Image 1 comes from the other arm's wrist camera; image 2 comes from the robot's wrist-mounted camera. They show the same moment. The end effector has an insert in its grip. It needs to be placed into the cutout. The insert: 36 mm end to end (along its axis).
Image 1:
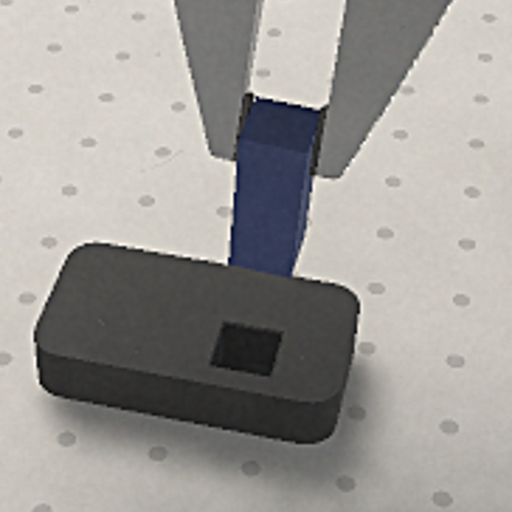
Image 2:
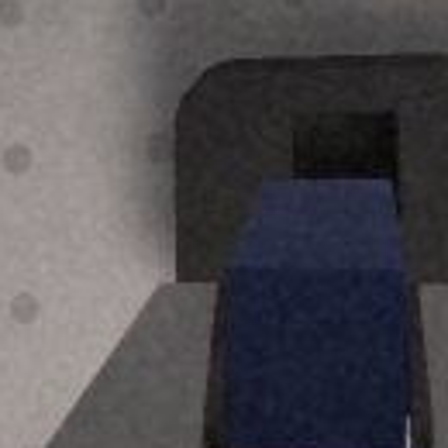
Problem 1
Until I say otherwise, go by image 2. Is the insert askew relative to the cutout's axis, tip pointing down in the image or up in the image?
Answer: down
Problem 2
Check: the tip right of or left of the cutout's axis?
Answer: left
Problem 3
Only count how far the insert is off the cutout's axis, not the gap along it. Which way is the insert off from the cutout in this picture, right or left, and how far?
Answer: Left, 2.8 mm
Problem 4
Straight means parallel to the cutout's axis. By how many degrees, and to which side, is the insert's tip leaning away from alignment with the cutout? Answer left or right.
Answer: 2.3 degrees, right
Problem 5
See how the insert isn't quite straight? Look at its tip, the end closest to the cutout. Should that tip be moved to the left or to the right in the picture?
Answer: Left
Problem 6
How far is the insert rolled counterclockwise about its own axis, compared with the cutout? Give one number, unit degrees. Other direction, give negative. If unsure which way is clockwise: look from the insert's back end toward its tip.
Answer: -1.7
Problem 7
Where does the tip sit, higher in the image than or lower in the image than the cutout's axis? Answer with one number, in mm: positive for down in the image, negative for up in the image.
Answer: 2.3
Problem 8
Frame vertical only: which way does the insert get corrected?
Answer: Toward the top
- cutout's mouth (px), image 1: [247, 348]
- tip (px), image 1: [267, 249]
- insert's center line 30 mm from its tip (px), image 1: [278, 148]
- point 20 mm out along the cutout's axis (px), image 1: [250, 289]
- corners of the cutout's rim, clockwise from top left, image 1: [224, 322], [283, 332], [270, 375], [210, 364]
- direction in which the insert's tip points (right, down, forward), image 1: [-0.03, 0.63, 0.78]
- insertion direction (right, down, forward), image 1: [0.00, 0.66, 0.75]
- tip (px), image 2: [327, 245]
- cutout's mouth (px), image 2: [345, 166]
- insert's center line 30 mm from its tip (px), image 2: [317, 334]
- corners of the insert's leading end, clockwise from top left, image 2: [264, 178], [391, 180], [392, 313], [263, 310]
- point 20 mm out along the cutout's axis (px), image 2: [349, 200]
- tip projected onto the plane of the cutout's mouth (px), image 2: [325, 181]
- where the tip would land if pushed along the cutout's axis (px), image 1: [260, 344]
